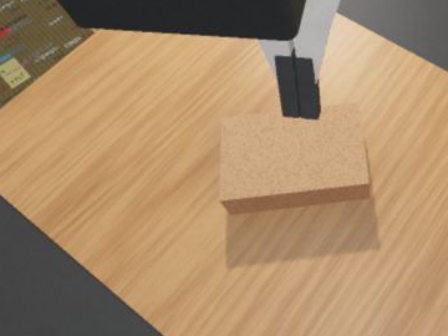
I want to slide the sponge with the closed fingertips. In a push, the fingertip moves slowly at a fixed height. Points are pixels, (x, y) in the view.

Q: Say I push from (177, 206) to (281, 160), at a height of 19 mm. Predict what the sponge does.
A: It slides along with almost no turn.
